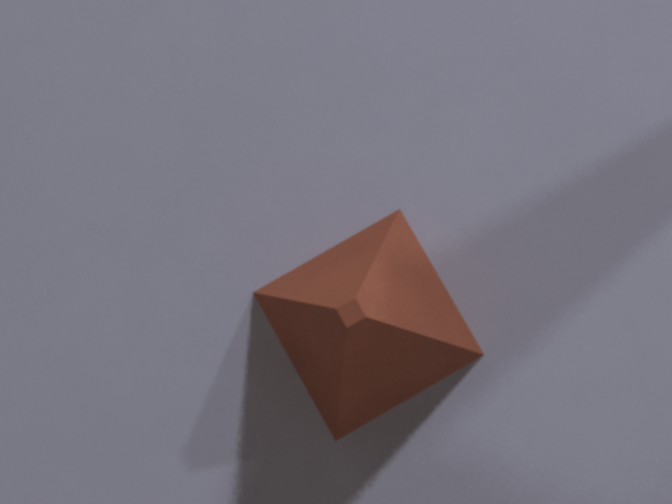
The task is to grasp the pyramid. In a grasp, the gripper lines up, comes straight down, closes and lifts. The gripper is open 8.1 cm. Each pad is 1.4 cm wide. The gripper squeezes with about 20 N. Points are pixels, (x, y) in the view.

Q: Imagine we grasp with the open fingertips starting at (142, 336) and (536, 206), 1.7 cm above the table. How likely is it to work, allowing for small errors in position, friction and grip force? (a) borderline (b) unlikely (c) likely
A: a
